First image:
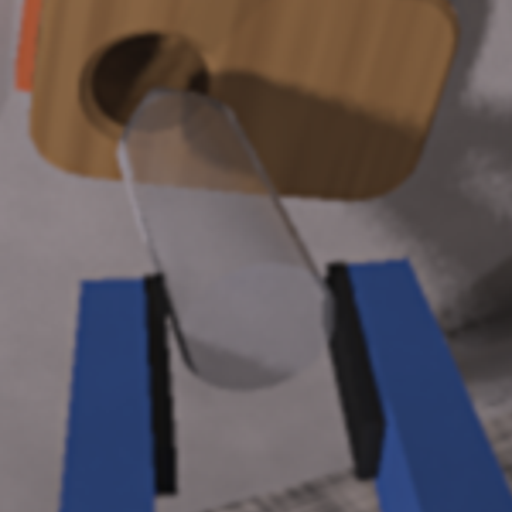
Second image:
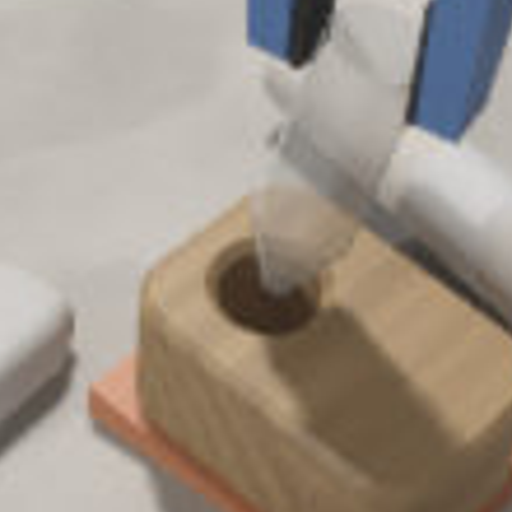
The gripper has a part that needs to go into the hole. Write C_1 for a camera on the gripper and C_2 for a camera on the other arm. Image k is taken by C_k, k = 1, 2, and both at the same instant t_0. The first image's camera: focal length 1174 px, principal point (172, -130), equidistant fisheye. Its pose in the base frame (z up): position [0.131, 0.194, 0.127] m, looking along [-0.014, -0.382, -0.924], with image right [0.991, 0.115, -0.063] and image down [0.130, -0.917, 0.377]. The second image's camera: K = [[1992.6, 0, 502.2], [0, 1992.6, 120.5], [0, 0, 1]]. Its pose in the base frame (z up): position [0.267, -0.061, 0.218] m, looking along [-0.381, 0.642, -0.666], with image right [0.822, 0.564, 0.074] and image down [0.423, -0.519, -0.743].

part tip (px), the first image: (160, 99)
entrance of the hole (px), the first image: (151, 91)
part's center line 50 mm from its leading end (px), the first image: (251, 314)
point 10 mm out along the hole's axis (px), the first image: (154, 133)
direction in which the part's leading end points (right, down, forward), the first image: [-0.19, -0.26, 0.95]
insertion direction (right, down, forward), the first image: [-0.05, -0.40, 0.92]
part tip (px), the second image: (275, 284)
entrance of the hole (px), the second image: (270, 285)
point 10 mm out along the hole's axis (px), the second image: (275, 244)
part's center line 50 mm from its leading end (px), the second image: (375, 55)
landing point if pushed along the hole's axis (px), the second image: (274, 290)
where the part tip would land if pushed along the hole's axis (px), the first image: (159, 93)

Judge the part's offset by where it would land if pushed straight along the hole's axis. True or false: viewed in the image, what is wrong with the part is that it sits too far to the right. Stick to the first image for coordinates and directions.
True

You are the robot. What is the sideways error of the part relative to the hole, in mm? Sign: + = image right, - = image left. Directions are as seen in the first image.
+1.1 mm

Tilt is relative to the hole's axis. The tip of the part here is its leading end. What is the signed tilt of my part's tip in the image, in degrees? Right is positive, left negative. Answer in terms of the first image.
-9°

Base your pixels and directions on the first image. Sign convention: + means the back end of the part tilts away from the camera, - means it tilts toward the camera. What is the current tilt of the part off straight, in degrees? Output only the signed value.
-8

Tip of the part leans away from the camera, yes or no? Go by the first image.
Yes

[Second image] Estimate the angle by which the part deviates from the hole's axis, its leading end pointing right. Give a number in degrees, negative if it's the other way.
-11

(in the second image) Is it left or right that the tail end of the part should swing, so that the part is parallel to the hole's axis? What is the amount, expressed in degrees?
left, 11 degrees
